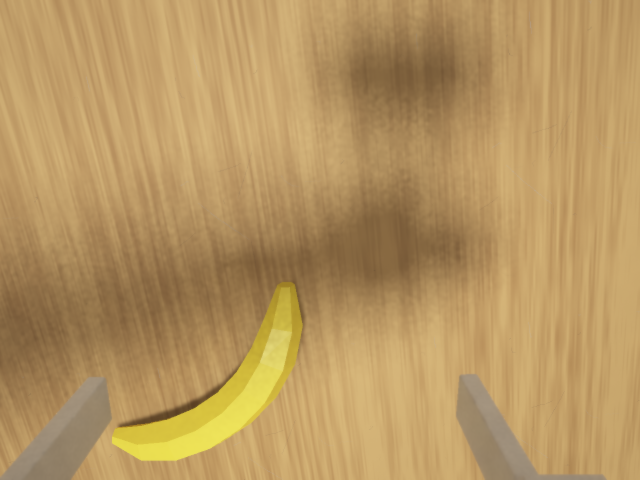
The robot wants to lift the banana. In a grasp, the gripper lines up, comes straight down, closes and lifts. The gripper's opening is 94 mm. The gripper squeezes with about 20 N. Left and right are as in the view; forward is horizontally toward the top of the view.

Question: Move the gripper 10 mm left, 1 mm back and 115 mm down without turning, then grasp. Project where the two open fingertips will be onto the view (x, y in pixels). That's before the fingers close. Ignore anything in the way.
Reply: [189, 264] and [370, 263]

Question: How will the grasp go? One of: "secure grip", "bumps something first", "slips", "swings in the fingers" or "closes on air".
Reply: closes on air
